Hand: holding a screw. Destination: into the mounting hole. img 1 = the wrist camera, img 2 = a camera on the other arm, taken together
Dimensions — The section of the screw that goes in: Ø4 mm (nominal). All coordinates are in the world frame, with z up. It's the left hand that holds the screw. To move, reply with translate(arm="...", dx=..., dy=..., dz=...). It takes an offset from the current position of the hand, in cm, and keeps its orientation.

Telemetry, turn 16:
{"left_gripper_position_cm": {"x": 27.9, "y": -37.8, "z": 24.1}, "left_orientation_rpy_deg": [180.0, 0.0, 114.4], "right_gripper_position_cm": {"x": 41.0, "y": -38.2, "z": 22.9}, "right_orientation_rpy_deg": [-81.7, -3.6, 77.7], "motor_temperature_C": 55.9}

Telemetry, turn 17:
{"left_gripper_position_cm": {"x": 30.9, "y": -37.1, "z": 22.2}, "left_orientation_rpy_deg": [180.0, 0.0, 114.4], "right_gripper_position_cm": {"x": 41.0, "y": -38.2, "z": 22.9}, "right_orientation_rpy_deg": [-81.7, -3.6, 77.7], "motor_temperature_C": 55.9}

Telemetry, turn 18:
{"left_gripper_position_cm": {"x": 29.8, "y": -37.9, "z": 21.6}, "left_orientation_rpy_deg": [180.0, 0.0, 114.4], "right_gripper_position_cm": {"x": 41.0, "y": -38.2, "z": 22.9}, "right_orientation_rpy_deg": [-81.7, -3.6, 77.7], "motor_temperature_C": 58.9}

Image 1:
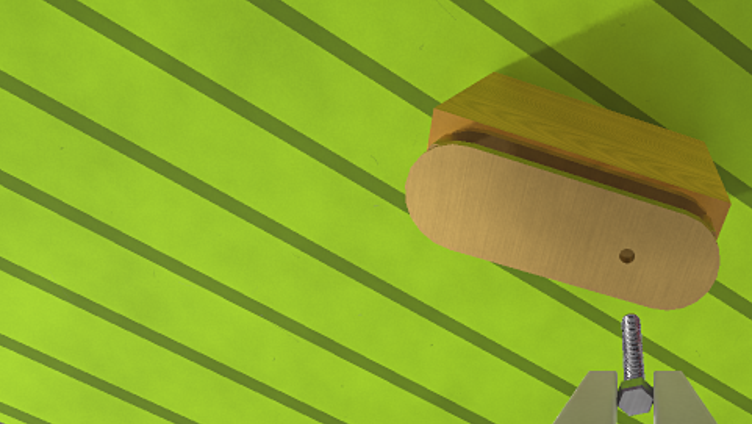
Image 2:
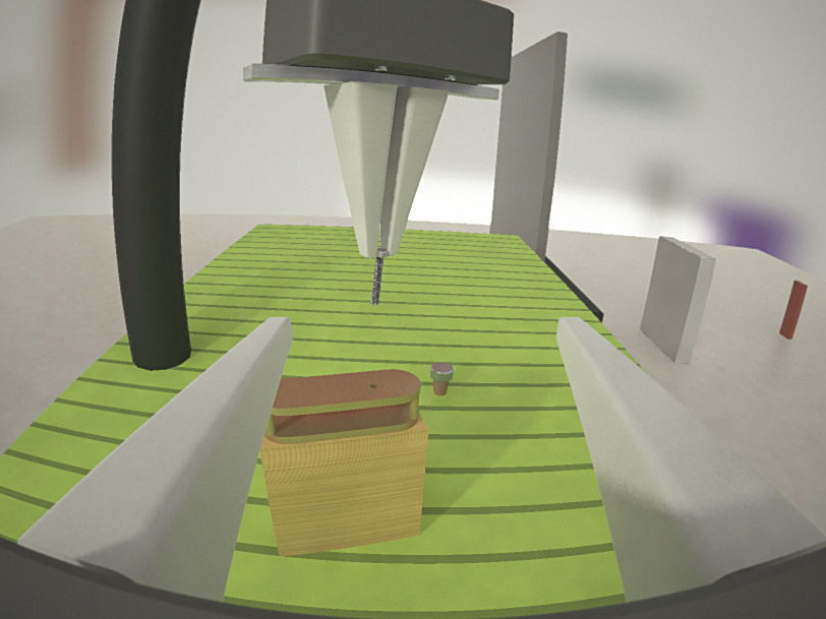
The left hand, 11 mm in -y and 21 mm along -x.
translate(arm="left", dx=-2.1, dy=-1.1, dz=0.0)
